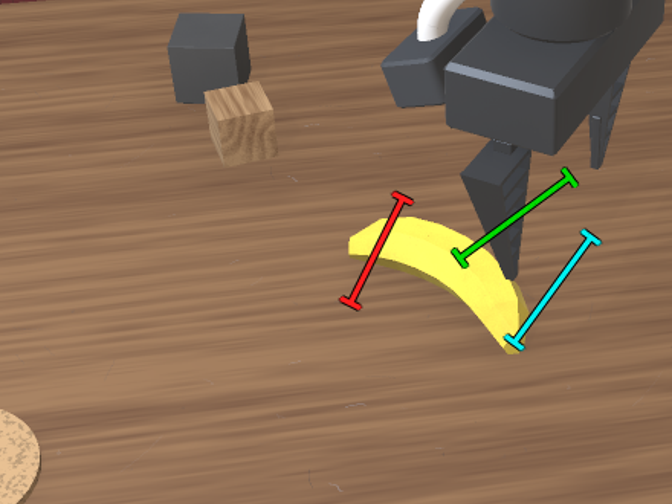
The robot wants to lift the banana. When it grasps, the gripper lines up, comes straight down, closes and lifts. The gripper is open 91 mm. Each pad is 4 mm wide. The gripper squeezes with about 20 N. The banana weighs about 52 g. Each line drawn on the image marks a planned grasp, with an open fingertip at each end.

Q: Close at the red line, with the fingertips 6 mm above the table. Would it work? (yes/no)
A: yes
